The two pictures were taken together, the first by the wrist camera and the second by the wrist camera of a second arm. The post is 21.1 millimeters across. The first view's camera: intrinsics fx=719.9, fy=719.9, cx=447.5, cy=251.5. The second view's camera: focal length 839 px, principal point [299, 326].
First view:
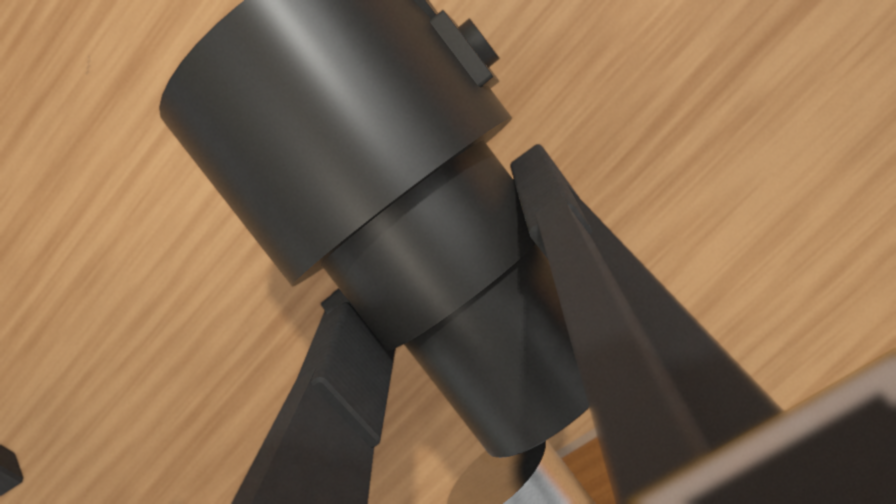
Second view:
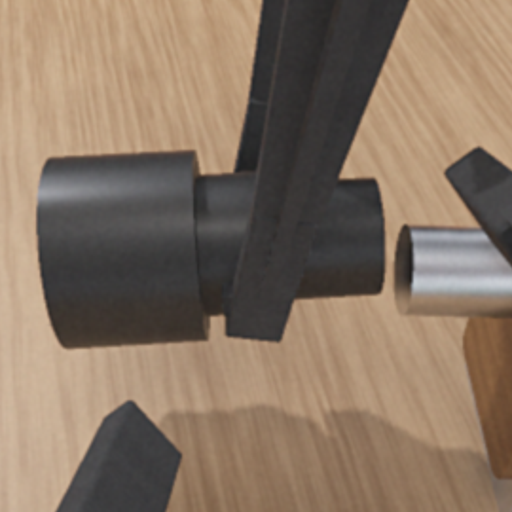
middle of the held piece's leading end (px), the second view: [376, 236]
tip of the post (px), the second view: [403, 269]

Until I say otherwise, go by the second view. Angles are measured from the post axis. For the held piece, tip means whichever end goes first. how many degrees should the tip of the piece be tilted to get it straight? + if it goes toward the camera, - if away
-2.7°
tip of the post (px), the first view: [495, 473]
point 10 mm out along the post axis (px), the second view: [360, 268]
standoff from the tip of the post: 4 mm
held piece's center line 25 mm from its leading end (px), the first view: [466, 285]
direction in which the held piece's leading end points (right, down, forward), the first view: [0.61, 0.79, 0.04]
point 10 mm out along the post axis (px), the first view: [460, 429]
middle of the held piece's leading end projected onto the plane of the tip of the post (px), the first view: [567, 417]

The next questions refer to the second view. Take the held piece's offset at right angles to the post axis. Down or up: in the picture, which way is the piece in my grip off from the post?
up

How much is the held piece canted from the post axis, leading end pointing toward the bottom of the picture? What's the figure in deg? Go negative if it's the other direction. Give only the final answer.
-5.1

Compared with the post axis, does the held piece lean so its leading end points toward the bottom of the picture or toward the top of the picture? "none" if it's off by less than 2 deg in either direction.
up
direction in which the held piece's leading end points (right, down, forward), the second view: [1.00, -0.06, 0.05]
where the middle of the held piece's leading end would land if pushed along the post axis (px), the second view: [392, 236]
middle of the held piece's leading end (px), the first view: [554, 401]

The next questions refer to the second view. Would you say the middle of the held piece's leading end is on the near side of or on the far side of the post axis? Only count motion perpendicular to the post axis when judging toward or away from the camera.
far side

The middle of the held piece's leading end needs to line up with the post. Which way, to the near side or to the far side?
near side

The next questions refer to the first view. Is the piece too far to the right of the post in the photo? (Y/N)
Y

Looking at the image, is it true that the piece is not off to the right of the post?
No

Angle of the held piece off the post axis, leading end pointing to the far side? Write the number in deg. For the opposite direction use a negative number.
-5.8
